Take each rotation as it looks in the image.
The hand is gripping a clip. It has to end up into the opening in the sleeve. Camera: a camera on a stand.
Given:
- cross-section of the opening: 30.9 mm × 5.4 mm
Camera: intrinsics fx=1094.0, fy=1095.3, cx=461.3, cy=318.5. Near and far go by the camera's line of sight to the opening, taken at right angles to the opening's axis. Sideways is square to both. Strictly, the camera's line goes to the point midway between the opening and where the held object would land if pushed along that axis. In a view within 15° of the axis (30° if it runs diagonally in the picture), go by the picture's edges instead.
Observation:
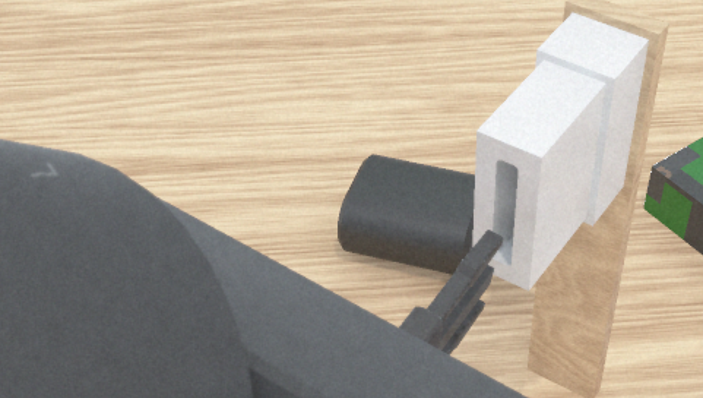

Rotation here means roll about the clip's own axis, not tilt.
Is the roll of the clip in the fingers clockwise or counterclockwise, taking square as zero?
Clockwise
